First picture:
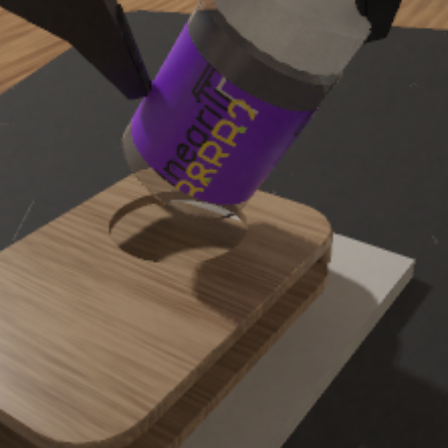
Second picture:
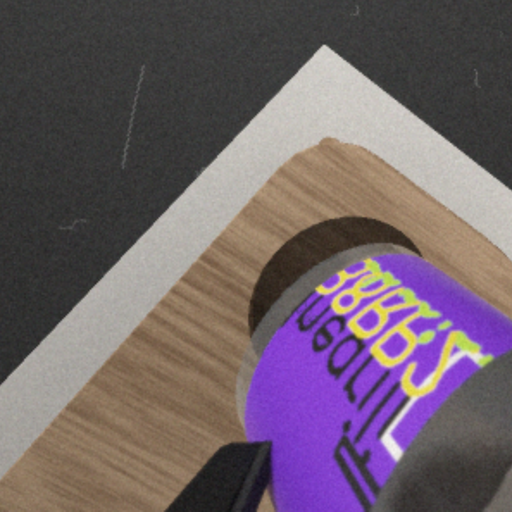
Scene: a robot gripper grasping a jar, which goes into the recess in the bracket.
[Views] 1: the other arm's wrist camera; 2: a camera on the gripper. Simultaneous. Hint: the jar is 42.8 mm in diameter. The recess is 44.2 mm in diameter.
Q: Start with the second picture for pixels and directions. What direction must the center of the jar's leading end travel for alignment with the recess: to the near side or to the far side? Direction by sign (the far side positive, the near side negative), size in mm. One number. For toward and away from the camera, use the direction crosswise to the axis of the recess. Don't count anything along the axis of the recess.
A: -0.3
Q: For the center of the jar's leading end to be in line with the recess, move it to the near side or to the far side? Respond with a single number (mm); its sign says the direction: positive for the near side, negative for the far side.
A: 0.3
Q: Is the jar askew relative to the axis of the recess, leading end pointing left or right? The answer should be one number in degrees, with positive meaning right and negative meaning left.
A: -30
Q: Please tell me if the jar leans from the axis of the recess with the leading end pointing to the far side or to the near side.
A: near side
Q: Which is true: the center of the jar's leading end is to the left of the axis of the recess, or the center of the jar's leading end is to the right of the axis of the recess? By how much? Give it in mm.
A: right, 2.3 mm
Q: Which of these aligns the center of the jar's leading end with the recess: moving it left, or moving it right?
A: left
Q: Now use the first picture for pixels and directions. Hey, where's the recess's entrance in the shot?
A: (178, 224)
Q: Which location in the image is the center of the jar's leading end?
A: (183, 170)
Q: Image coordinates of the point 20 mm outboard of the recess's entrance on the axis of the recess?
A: (176, 168)
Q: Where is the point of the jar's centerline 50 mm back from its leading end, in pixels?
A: (268, 41)
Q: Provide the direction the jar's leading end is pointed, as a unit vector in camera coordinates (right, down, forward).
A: [-0.46, 0.70, 0.55]
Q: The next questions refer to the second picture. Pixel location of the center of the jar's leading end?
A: (348, 338)
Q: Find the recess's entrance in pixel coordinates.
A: (345, 303)
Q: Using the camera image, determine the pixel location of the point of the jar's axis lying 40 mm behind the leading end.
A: (464, 476)
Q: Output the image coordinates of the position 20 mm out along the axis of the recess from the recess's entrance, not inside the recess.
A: (337, 337)
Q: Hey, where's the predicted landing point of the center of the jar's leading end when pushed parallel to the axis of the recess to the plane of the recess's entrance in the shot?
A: (354, 305)
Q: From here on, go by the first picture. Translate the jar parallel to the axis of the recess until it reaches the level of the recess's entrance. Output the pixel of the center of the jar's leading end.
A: (185, 225)
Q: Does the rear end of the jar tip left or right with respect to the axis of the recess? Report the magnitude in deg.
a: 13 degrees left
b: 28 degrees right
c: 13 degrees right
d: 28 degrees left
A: b
